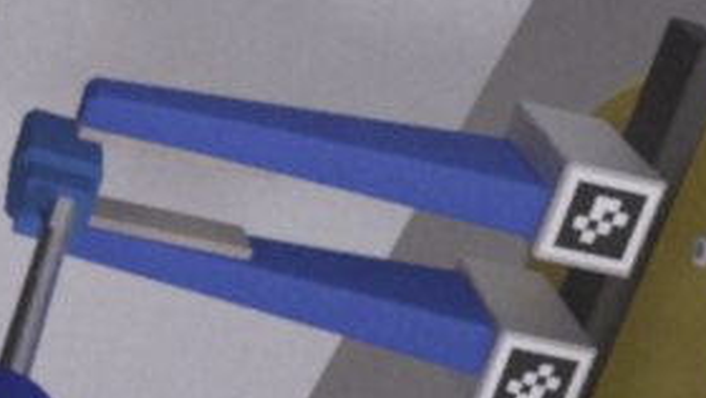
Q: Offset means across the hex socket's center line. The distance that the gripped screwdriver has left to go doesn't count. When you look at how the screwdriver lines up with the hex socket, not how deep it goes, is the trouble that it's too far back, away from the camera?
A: No
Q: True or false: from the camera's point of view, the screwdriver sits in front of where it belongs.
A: True
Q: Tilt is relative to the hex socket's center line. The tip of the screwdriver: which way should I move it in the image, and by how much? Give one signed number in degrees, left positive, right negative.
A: 7°
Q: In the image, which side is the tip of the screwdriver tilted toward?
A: Right
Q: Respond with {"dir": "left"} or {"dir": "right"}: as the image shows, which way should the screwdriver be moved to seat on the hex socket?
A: {"dir": "left"}
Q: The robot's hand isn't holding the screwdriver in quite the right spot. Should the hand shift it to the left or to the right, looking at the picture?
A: It should shift it to the left.
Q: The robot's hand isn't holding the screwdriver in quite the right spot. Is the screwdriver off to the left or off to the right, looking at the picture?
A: It's off to the right.
